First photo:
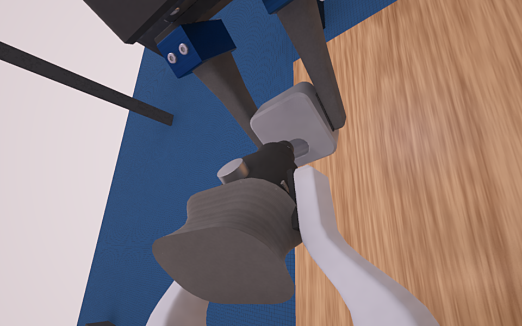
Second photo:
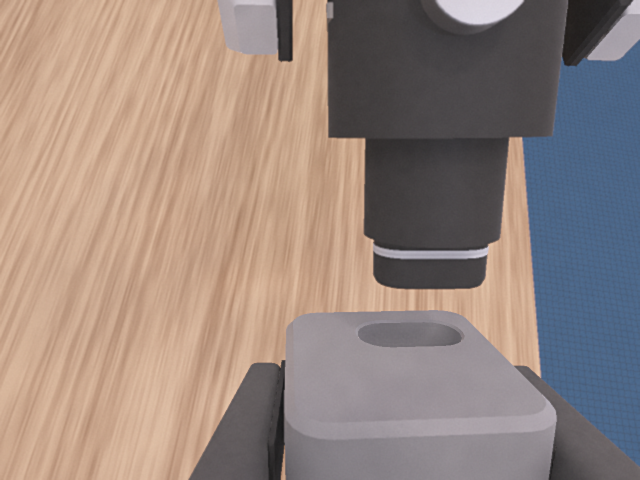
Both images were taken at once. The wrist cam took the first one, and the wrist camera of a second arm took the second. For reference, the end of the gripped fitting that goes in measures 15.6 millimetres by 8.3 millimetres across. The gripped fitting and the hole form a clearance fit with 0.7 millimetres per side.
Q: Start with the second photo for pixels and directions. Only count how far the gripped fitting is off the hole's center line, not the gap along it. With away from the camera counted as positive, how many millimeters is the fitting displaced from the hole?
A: -7.6 mm

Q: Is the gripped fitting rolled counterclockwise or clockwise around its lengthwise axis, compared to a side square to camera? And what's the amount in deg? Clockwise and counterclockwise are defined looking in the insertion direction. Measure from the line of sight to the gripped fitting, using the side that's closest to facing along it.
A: Counterclockwise, 13.0 degrees

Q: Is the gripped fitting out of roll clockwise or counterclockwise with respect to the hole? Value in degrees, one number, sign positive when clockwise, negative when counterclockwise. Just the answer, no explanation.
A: +5.0

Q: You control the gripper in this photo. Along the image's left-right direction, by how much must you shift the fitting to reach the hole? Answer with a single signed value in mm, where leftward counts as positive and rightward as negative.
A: +2.3 mm

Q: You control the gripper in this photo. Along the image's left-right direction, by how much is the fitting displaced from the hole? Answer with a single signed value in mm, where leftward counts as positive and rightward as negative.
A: -2.3 mm

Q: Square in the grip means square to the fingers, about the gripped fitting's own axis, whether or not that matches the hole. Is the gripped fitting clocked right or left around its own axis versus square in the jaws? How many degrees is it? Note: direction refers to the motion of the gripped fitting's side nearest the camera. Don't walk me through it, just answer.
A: Left, 5.0 degrees

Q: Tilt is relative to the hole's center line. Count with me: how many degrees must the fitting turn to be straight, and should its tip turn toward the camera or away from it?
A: 1.6 degrees, toward the camera.

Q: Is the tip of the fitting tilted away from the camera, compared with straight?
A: Yes

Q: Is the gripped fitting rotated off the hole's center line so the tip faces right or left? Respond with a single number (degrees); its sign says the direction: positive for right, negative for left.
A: +0.4

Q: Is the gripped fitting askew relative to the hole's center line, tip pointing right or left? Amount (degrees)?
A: Right, 0.4 degrees

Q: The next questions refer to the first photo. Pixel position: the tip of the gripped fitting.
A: (278, 150)

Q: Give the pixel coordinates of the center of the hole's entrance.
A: (292, 150)

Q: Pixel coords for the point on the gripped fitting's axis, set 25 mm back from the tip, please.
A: (261, 183)

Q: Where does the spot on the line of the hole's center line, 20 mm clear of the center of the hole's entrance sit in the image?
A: (283, 174)

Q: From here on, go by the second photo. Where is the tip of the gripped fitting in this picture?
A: (427, 279)

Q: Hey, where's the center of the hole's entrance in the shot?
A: (409, 332)

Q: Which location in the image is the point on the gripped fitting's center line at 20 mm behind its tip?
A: (435, 134)

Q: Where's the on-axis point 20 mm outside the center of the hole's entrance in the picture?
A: (415, 212)

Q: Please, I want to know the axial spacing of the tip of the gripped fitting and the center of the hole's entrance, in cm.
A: 1.16 cm

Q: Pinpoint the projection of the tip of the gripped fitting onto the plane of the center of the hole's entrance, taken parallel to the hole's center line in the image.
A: (423, 354)

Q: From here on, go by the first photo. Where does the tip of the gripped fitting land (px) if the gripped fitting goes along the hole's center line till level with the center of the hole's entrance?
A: (284, 137)

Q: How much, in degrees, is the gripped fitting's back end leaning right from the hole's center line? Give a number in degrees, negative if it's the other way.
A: -0.6

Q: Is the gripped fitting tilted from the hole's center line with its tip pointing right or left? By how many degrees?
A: Right, 0.6 degrees
